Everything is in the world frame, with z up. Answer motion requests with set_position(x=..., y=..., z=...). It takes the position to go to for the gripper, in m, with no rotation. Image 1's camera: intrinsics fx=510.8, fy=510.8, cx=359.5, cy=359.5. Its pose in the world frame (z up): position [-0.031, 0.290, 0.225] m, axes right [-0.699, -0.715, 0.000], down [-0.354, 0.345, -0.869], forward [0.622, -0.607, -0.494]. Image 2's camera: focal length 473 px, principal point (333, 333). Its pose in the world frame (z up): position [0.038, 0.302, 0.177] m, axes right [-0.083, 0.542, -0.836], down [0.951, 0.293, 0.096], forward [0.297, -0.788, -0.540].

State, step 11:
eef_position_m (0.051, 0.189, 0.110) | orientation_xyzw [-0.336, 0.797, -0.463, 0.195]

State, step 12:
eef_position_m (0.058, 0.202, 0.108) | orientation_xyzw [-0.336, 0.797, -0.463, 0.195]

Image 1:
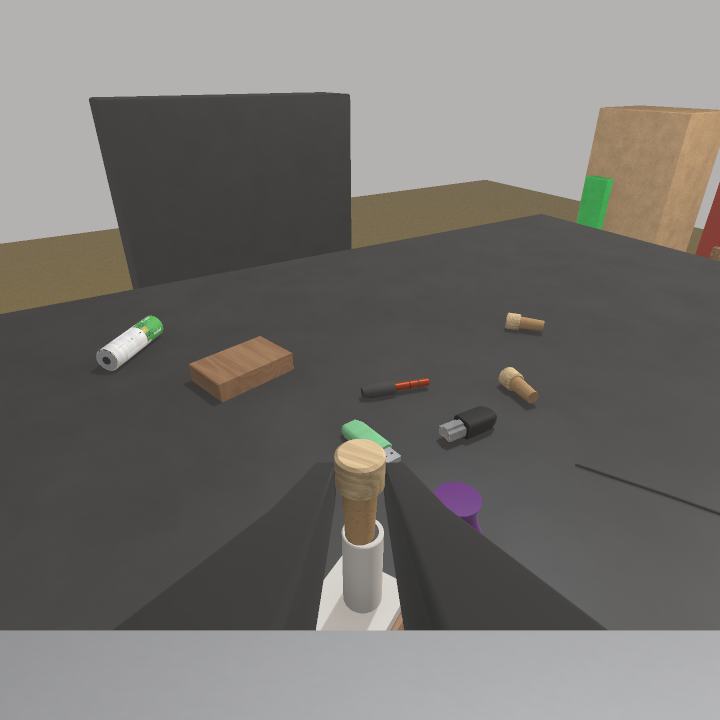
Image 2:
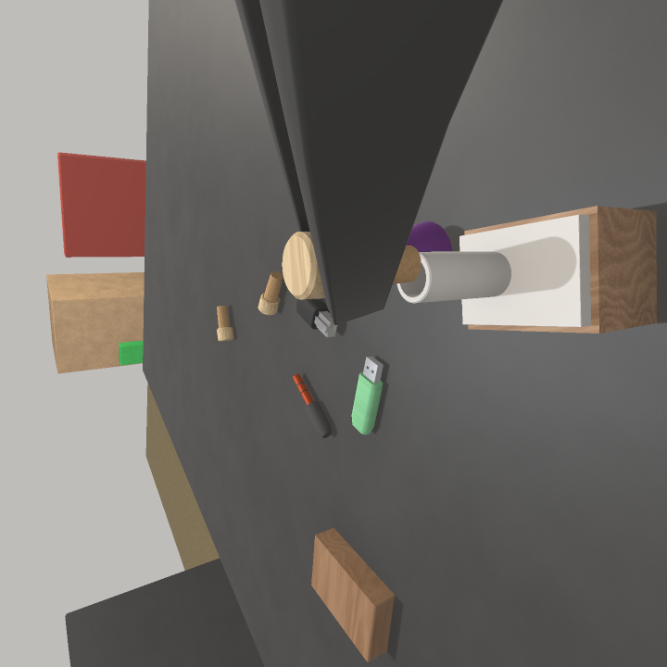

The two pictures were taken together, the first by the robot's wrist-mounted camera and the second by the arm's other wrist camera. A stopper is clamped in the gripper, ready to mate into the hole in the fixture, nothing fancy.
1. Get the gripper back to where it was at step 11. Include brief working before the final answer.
Now at (0.058, 0.202, 0.108)
Move by (-0.007, -0.013, 0.002)
x: 0.058 - 0.007 = 0.051
y: 0.202 - 0.013 = 0.189
z: 0.108 + 0.002 = 0.110
Final answer: set_position(x=0.051, y=0.189, z=0.110)
